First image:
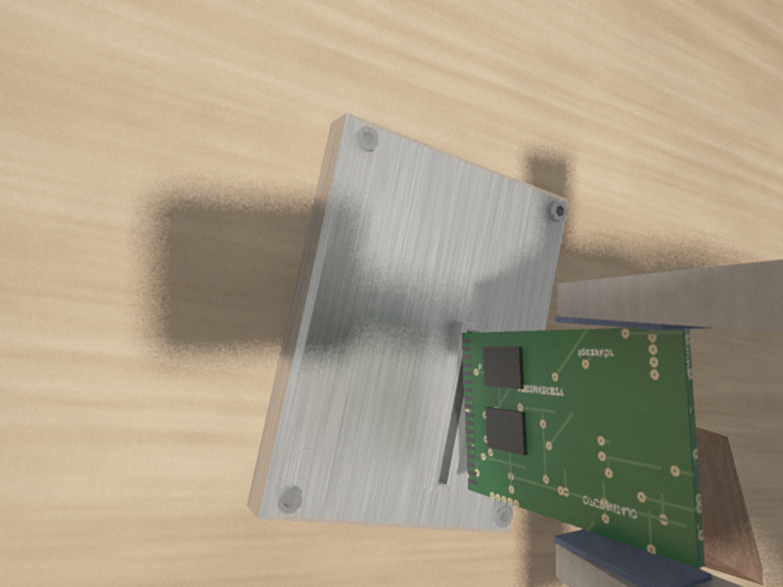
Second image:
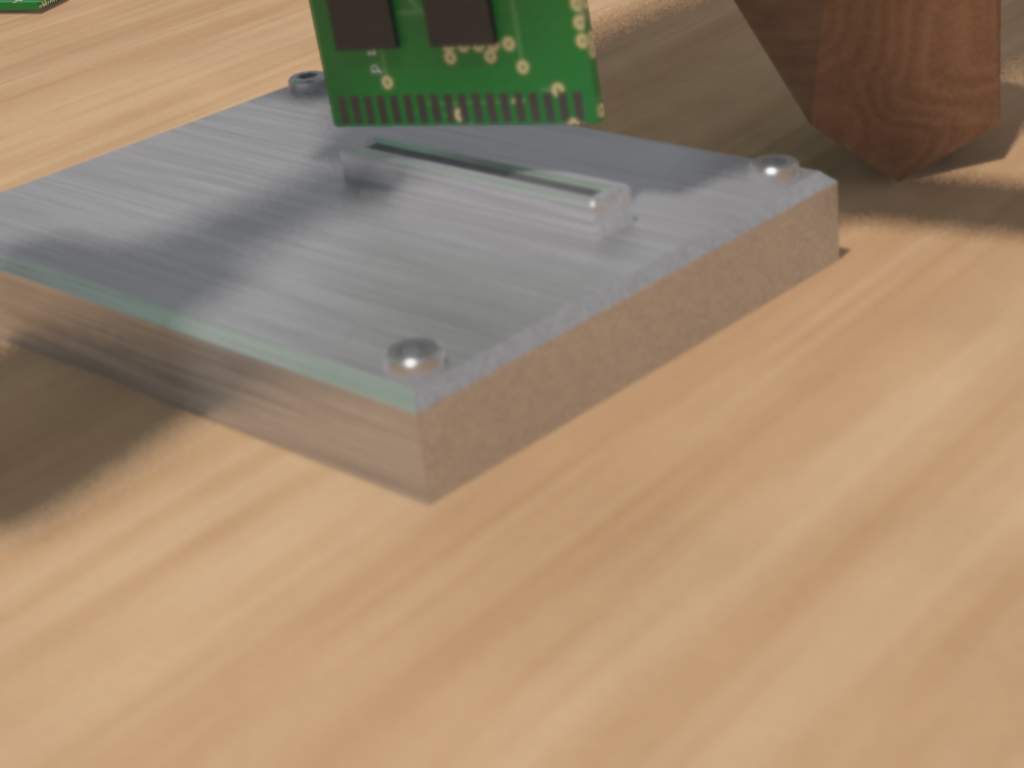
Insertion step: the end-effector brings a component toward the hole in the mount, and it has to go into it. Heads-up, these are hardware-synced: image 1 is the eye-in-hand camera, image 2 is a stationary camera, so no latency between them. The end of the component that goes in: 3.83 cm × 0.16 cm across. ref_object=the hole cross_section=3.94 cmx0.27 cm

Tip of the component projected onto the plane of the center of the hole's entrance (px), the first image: (454, 406)
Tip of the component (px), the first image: (466, 410)
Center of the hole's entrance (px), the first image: (458, 407)
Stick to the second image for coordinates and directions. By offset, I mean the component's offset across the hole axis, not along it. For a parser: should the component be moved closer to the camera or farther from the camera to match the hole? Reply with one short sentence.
It should be moved farther from the camera.
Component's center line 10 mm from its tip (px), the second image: (449, 43)
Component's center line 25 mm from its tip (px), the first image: (535, 420)
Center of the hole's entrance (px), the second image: (477, 164)
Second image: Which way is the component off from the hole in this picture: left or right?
left
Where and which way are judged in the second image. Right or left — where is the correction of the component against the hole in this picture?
Right
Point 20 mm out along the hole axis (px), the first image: (507, 422)
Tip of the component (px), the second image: (464, 124)
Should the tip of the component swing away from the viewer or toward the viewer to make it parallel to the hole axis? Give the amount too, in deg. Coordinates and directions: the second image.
4 degrees away
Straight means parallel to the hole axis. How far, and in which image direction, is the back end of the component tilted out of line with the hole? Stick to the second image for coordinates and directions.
3° to the left
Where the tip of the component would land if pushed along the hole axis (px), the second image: (469, 168)
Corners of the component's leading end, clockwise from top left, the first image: (461, 333), (466, 332), (472, 488), (467, 489)
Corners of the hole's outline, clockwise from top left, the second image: (361, 144), (376, 138), (606, 186), (591, 194)
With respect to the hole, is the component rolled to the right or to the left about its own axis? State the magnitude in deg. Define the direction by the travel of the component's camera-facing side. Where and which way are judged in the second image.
13 degrees right
